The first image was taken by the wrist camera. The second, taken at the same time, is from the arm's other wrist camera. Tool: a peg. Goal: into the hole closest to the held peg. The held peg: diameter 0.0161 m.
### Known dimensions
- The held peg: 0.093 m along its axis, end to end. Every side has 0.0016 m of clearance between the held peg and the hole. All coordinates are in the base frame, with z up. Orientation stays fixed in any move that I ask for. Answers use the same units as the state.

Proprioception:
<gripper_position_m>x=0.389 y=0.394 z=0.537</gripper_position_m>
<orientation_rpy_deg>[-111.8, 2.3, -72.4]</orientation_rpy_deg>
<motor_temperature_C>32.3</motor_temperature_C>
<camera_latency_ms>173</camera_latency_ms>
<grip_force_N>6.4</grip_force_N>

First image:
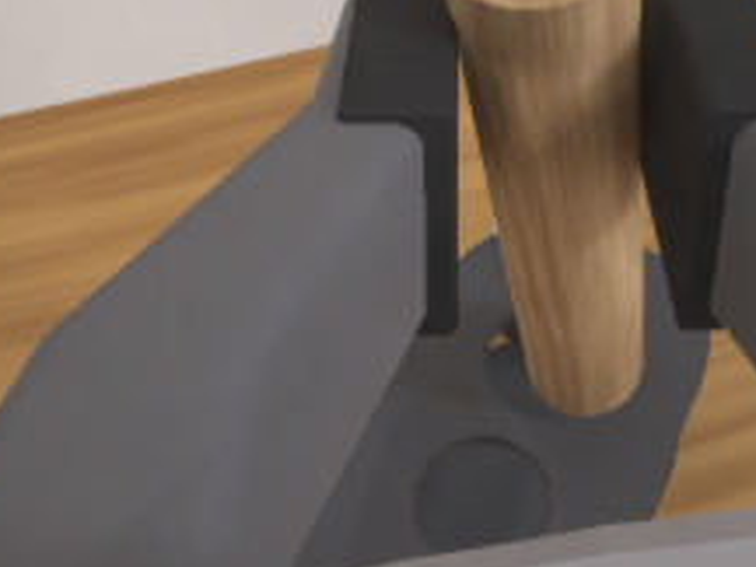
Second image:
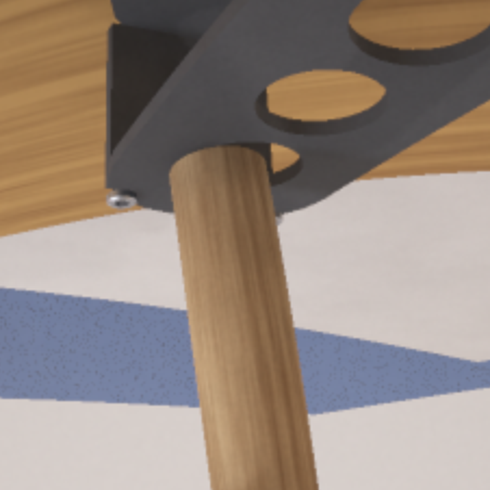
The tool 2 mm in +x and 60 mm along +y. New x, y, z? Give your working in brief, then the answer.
Now at x=0.389 y=0.394 z=0.537
Move by x=0.002 y=0.060 z=0.000
x: 0.389 + 0.002 = 0.391
y: 0.394 + 0.060 = 0.454
z: 0.537 + 0.000 = 0.537
Final answer: x=0.391 y=0.454 z=0.537
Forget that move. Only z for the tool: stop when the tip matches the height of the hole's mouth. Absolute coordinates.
x=0.389 y=0.394 z=0.536
